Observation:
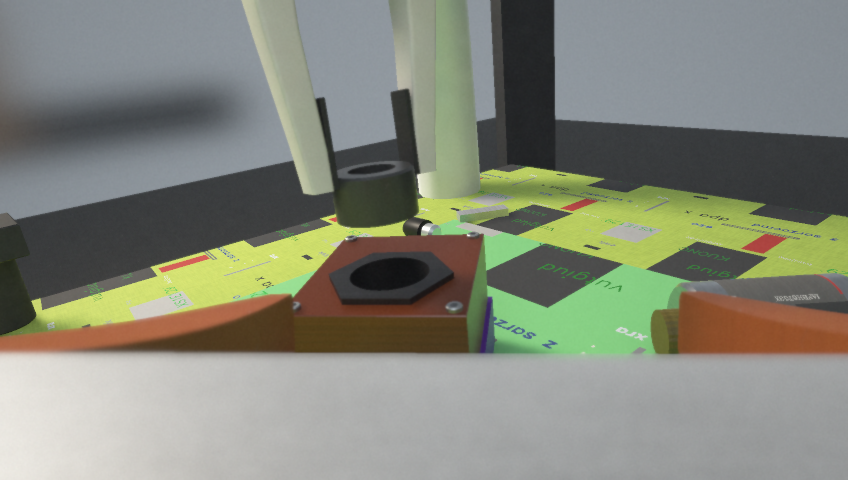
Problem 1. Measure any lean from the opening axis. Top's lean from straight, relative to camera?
2° away from the camera.
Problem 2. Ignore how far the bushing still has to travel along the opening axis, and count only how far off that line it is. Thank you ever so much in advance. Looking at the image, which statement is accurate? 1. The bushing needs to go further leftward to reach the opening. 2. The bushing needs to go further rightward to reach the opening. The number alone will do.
2
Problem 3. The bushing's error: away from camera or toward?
Away from the camera.
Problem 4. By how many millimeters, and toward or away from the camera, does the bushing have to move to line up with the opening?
2 mm toward the camera.
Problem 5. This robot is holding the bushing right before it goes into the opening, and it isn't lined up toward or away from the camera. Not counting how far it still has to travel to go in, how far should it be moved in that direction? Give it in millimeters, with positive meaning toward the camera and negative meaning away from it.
+2 mm
